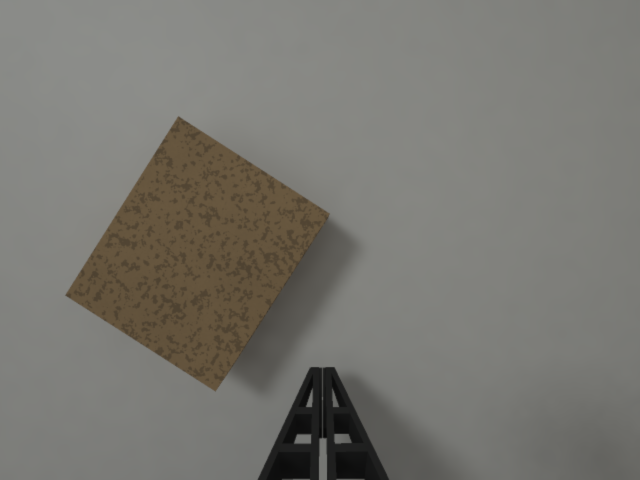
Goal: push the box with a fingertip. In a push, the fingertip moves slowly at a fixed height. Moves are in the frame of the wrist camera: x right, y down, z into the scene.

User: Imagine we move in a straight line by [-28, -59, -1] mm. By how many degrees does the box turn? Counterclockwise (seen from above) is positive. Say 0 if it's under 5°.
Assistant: 26
